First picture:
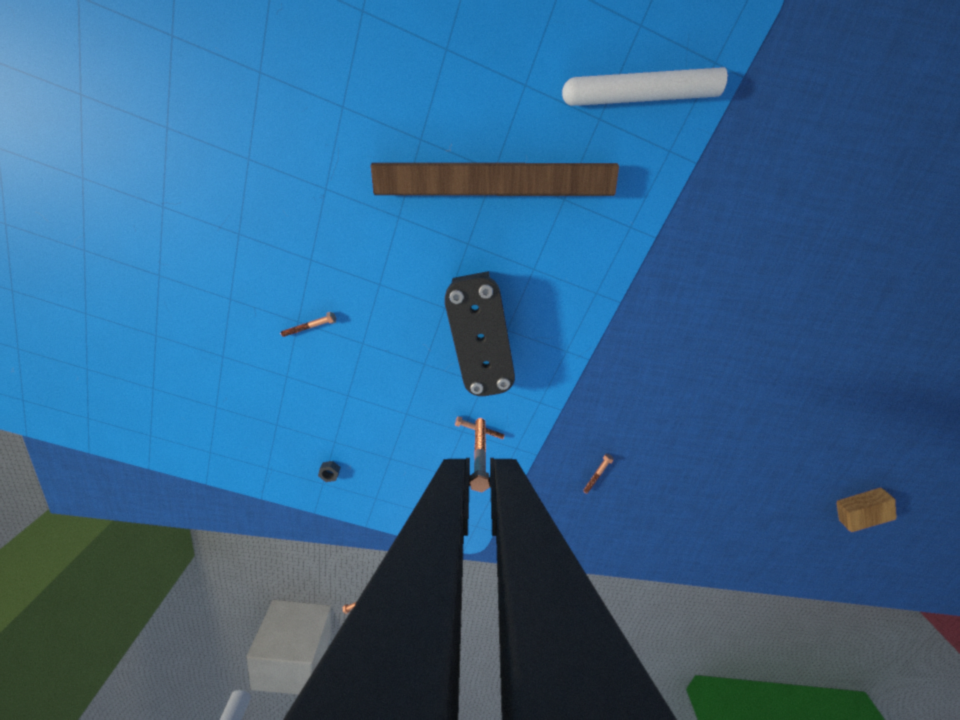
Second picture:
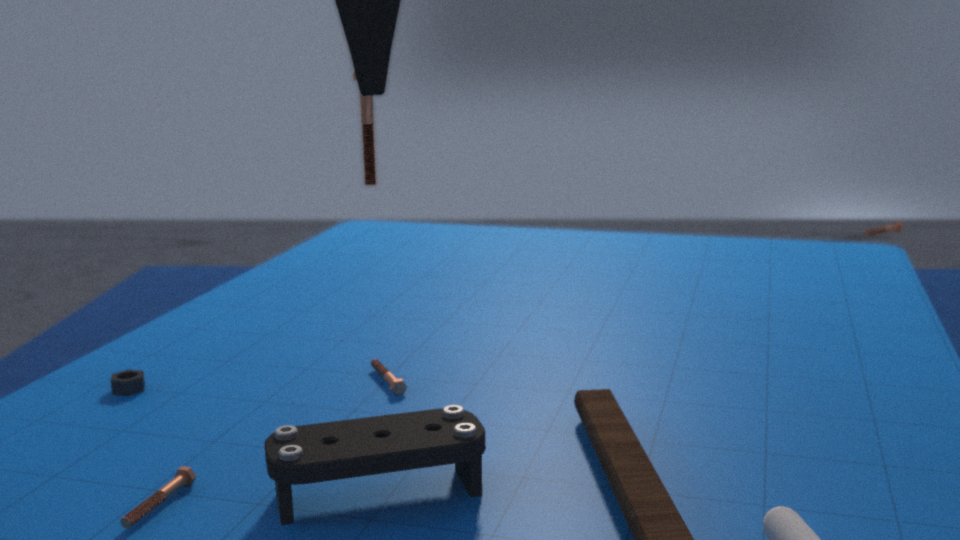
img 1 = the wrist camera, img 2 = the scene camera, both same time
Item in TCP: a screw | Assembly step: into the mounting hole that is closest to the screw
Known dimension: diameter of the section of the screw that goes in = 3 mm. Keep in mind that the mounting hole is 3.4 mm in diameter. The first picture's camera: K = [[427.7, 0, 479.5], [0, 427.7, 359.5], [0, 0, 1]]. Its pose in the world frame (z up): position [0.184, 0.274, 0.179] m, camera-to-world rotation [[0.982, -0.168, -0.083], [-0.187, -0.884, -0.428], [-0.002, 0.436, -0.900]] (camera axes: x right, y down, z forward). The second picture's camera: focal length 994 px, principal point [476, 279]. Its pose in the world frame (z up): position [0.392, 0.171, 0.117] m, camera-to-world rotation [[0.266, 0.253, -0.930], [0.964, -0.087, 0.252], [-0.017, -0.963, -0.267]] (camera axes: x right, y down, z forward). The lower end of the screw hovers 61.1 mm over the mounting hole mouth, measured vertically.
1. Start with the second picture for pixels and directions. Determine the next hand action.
It's lined up and straight, so guide it straight in.
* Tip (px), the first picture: [480, 422]
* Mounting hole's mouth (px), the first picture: [480, 338]
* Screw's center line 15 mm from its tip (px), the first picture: [480, 456]
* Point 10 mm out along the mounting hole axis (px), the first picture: [480, 348]
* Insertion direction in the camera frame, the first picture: [0.00, -0.44, 0.90]
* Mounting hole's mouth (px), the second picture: [382, 433]
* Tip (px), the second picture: [370, 184]
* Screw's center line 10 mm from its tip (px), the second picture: [368, 140]
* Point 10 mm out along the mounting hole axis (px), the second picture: [380, 395]
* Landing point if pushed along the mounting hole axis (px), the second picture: [382, 433]
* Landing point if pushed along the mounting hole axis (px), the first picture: [480, 338]
